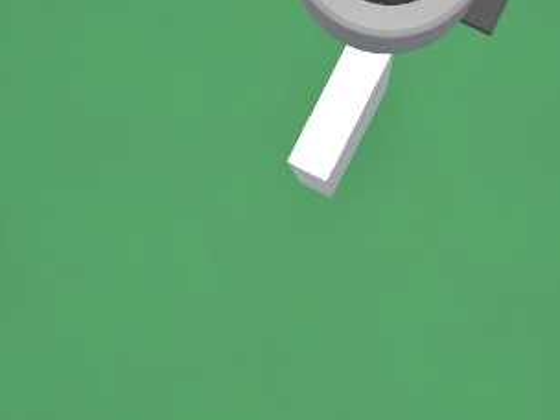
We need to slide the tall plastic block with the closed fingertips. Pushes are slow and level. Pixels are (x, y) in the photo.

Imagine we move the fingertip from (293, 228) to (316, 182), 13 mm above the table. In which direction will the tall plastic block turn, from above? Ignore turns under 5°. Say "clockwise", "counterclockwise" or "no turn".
no turn
